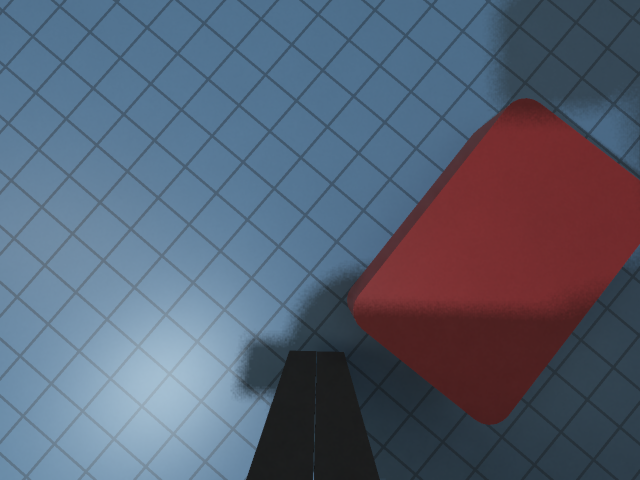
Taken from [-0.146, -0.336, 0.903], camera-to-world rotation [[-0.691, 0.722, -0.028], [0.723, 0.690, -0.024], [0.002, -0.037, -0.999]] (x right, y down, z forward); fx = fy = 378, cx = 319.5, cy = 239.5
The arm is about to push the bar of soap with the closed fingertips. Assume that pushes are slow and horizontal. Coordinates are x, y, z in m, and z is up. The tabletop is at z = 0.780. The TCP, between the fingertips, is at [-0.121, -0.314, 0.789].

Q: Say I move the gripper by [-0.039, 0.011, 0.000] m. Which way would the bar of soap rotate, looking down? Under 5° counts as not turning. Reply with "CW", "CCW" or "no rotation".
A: no rotation
